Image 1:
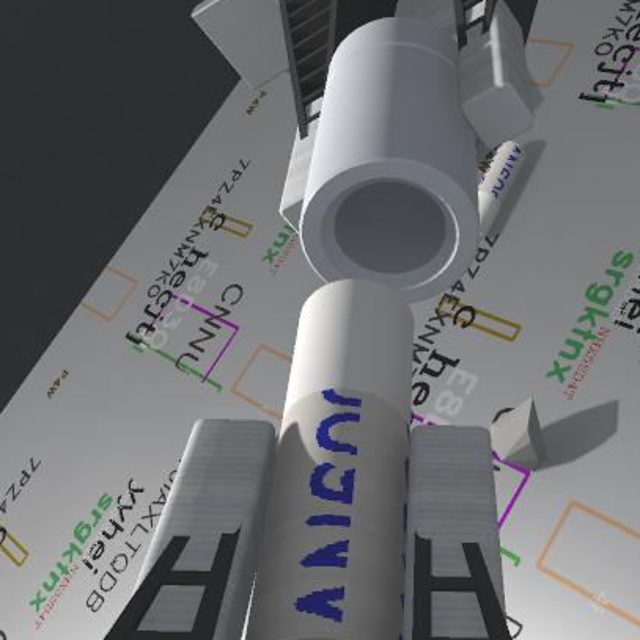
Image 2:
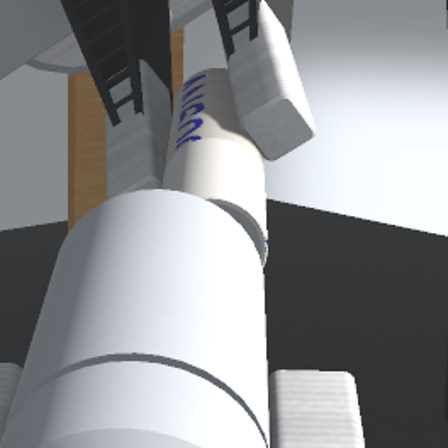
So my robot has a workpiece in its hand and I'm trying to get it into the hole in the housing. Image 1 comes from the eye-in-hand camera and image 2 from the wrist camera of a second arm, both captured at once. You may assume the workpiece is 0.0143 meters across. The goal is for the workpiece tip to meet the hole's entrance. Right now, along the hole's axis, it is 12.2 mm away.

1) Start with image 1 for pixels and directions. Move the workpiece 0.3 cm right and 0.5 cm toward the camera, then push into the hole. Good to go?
Yes. It's already straight, so go ahead.
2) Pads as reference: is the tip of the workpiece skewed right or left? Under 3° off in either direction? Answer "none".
none
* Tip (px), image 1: (357, 322)
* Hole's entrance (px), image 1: (389, 236)
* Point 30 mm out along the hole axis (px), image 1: (378, 393)
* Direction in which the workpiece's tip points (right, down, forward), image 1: [-0.01, -0.57, 0.82]
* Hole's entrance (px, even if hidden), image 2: (159, 283)
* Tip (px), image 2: (210, 249)
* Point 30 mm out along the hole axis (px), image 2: (173, 176)
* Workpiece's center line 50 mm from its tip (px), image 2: (217, 108)
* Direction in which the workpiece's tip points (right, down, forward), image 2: [0.01, 0.39, -0.92]
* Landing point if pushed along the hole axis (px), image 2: (208, 299)
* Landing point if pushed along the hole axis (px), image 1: (363, 264)
